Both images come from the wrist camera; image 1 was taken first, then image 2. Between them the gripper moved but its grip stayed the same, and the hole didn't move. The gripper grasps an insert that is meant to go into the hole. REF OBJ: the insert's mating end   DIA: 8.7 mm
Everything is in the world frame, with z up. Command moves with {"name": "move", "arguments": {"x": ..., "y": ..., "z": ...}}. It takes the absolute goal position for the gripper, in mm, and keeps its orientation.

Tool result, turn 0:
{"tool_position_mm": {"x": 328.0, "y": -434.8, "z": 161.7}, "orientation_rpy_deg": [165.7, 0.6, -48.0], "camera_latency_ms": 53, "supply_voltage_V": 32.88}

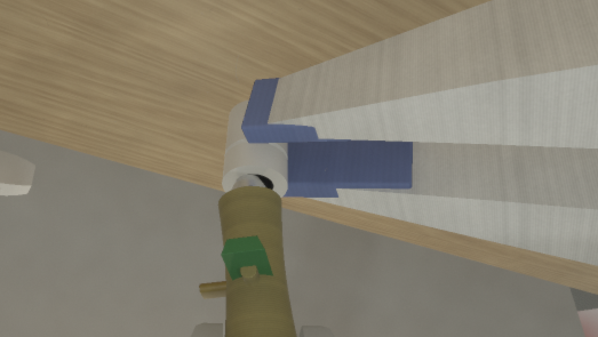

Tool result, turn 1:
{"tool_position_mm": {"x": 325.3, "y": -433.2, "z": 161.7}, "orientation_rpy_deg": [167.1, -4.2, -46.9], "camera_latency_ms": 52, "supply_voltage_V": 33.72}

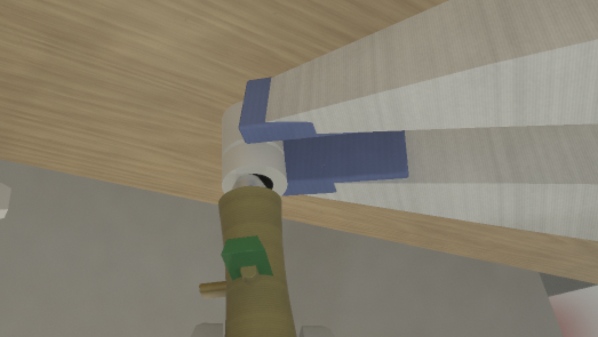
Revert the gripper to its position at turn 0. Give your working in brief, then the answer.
Now at {"x": 325.3, "y": -433.2, "z": 161.7}
Move by {"x": 2.7, "y": -1.6, "z": 0.0}
x: 325.3 + 2.7 = 328.0
y: -433.2 - 1.6 = -434.8
z: 161.7 + 0.0 = 161.7
Answer: {"name": "move", "arguments": {"x": 328.0, "y": -434.8, "z": 161.7}}
